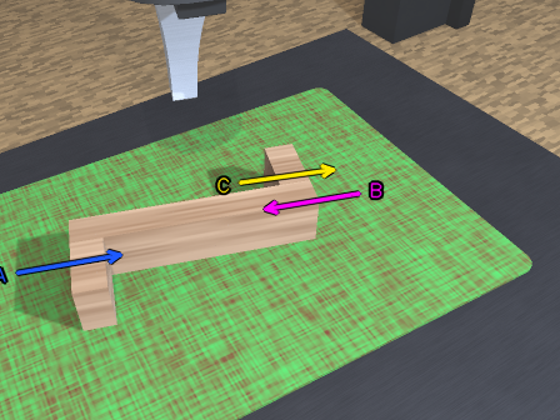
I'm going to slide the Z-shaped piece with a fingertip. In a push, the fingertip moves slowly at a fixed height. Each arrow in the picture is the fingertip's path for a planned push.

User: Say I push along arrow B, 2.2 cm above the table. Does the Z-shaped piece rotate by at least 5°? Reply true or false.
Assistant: false
